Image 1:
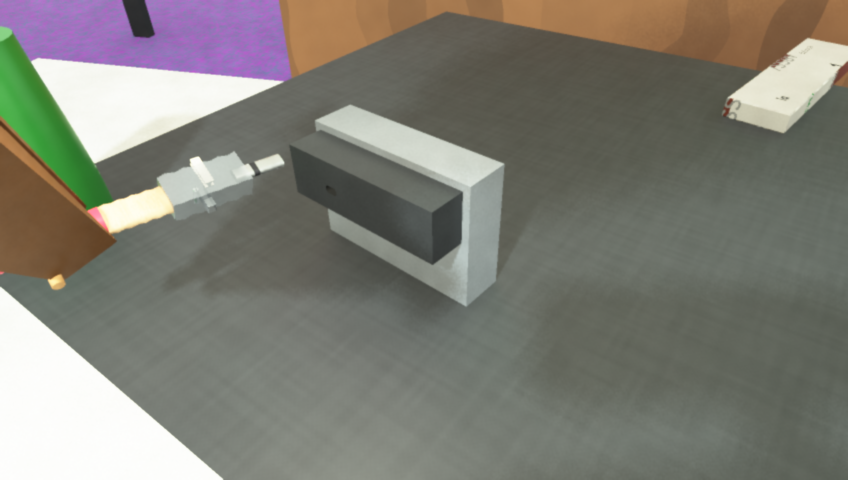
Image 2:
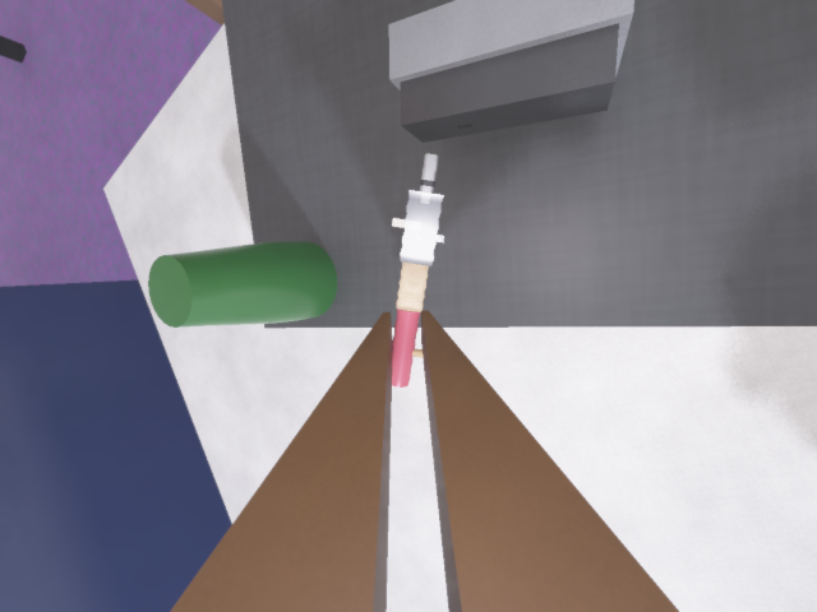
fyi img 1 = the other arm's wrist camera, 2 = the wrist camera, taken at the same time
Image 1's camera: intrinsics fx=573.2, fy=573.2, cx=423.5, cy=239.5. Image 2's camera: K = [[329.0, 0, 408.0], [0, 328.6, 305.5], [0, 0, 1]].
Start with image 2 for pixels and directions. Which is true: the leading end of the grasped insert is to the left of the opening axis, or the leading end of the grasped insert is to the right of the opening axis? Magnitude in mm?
Left, 10.4 mm

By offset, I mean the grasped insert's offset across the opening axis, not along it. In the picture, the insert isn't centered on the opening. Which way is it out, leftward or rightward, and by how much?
Leftward, 10.4 mm

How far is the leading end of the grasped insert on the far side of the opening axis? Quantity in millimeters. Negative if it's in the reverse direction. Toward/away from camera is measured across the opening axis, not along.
-11.8

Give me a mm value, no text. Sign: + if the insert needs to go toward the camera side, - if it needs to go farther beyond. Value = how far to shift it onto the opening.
-11.8

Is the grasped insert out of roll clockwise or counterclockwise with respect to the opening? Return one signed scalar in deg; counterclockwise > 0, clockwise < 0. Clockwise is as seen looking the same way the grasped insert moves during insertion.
-24

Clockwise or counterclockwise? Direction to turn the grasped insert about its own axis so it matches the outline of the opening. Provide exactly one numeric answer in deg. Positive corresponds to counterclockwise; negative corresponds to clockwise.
24

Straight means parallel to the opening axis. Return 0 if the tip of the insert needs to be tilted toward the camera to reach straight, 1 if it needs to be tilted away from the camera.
1

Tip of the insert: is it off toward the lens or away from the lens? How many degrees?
Toward the lens, 2°

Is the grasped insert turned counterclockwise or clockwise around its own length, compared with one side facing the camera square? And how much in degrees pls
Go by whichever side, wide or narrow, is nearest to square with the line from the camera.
Unclear from this view: probably between 12° clockwise and 30° counterclockwise. A closer look or another angle would help.

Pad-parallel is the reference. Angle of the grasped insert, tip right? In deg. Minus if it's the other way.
10
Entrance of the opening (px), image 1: (331, 190)
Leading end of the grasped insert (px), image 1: (280, 160)
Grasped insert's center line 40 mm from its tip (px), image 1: (144, 206)
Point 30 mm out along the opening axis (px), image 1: (253, 233)
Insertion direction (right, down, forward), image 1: [0.66, -0.47, 0.59]
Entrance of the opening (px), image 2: (464, 126)
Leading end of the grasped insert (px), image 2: (431, 155)
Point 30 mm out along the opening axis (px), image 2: (462, 216)
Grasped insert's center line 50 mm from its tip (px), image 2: (409, 309)
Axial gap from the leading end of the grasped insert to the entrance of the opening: 12.4 mm
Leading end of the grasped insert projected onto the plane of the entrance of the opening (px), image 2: (432, 113)
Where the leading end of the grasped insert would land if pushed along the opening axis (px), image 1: (312, 144)

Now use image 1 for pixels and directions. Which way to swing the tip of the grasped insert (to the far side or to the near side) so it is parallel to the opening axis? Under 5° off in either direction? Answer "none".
Far side

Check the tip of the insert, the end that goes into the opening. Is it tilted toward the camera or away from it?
Toward the camera
